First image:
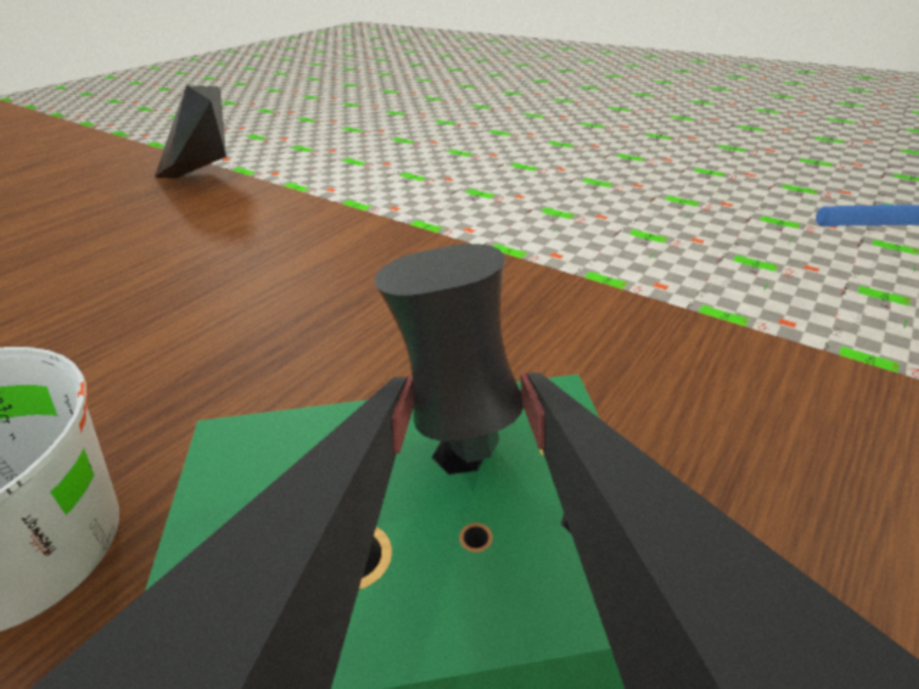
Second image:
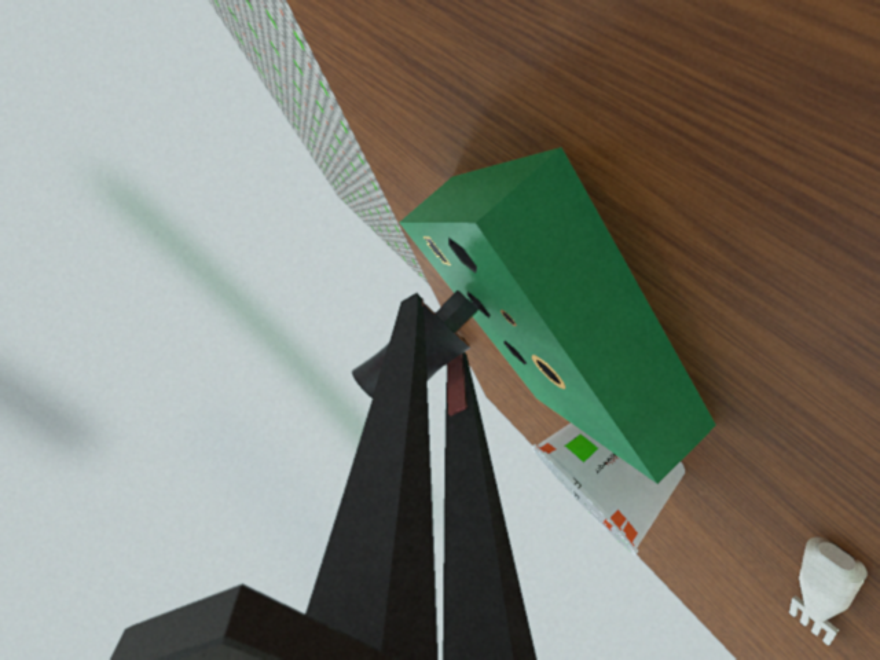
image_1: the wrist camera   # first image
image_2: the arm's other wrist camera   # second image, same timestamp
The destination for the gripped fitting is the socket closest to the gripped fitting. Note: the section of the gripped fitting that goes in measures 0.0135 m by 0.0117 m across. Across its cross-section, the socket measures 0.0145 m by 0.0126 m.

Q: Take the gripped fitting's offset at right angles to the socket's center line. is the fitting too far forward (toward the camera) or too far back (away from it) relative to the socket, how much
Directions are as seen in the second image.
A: too far forward, 1.7 mm

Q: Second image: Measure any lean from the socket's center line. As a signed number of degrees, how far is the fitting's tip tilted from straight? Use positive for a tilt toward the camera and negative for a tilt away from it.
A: +9°

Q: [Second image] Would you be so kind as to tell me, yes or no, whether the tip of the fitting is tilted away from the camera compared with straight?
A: No

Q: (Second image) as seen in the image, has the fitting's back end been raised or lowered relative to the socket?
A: it's been lowered.

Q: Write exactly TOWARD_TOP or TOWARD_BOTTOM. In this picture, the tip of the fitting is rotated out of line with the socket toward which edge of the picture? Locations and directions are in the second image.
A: TOWARD_TOP

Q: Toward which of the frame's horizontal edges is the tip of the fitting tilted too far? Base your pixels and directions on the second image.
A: Toward the top edge

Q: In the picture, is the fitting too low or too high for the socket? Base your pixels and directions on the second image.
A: It's too high in the picture.

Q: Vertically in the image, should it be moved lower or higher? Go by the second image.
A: Lower

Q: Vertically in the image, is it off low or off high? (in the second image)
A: High
